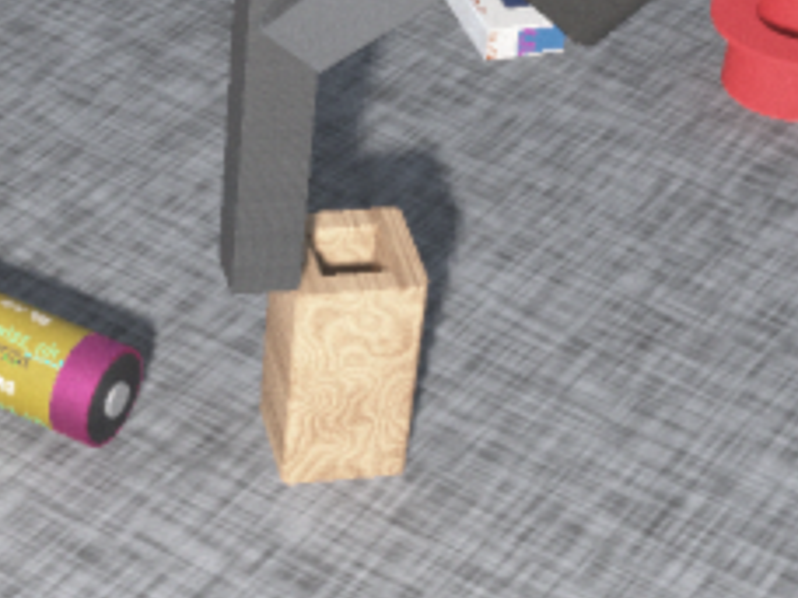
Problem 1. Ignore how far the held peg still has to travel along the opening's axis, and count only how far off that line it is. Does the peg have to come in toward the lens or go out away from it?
out
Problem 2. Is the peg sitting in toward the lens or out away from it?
in
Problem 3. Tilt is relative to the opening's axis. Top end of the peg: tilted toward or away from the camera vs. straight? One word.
away
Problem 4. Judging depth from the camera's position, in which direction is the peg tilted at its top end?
Away from the camera's position
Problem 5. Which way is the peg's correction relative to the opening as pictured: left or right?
Right
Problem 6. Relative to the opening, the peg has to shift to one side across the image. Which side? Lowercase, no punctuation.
right
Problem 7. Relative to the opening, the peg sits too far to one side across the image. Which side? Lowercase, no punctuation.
left
